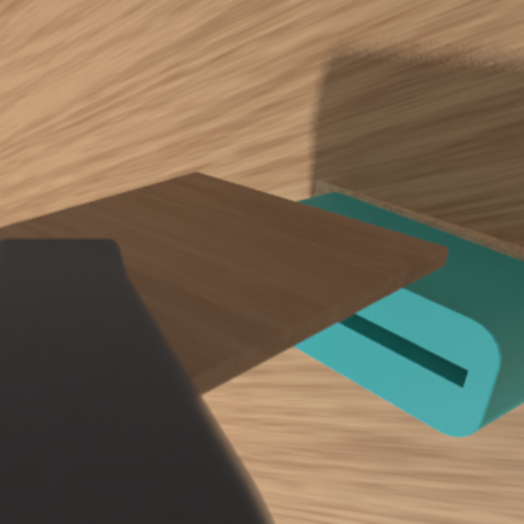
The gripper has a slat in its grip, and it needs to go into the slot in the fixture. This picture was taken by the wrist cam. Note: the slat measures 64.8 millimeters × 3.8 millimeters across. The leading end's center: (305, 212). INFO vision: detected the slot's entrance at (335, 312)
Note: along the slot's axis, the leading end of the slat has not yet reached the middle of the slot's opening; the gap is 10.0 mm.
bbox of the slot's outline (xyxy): [234, 253, 468, 388]
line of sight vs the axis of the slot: 41°
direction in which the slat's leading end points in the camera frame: [0.78, -0.25, 0.58]
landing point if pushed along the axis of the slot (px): (333, 204)
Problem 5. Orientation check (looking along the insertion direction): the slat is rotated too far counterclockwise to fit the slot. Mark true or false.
True
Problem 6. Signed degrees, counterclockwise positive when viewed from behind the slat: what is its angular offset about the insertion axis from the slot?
+3
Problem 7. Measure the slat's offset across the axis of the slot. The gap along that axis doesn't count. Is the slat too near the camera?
Yes
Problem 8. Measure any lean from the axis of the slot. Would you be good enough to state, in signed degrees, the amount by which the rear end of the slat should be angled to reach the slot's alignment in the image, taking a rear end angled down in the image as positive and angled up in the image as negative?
-4°
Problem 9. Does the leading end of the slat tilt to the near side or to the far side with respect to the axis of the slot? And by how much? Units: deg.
3° to the far side
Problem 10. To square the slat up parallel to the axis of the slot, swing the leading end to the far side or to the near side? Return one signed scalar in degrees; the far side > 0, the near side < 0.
-3
